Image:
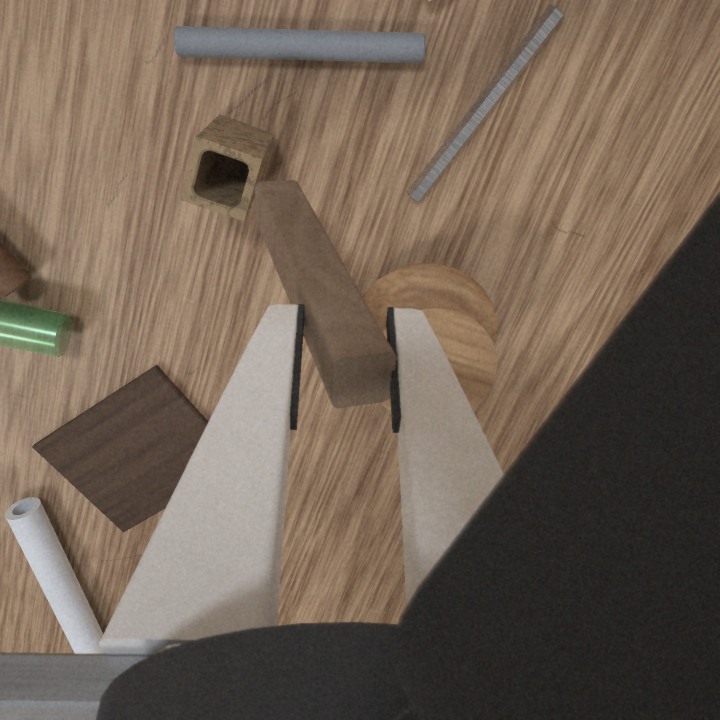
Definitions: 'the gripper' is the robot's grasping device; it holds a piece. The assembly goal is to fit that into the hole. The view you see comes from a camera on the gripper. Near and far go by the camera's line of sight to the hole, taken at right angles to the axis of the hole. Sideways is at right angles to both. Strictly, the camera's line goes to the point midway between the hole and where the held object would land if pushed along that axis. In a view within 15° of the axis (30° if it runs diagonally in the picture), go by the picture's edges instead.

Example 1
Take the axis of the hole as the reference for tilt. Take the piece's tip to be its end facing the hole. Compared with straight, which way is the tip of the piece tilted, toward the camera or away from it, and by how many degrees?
Toward the camera, 2°
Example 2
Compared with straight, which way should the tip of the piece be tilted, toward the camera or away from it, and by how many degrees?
Away from the camera, 2°
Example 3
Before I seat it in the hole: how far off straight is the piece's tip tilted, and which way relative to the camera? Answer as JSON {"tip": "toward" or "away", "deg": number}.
{"tip": "toward", "deg": 2}
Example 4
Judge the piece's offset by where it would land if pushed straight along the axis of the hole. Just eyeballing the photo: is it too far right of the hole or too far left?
It's too far right.
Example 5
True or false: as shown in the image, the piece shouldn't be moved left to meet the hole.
False
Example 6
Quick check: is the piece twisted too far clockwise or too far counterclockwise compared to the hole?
counterclockwise
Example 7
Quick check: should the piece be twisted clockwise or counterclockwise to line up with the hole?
clockwise
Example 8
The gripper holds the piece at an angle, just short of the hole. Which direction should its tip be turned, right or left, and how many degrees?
Right, 19 degrees
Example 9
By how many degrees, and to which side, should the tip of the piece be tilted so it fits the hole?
19° to the right
